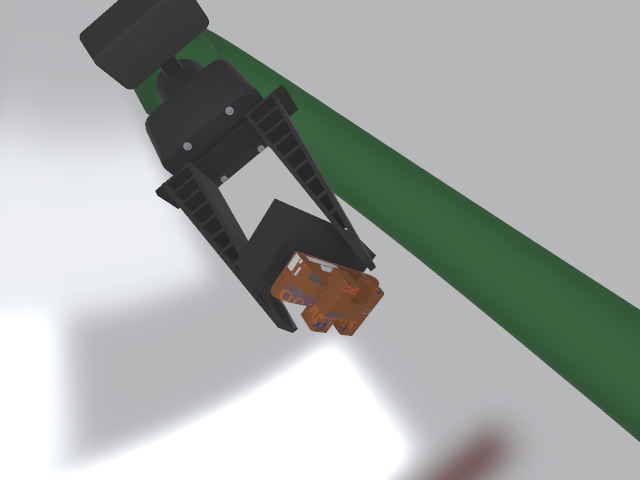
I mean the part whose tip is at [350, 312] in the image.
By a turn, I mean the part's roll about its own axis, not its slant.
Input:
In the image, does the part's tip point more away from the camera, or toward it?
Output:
Toward
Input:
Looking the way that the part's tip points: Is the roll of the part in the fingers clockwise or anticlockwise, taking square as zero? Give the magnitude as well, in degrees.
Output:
Clockwise, 20°
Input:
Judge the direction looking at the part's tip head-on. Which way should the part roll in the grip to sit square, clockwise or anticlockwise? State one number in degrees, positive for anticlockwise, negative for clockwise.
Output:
-20
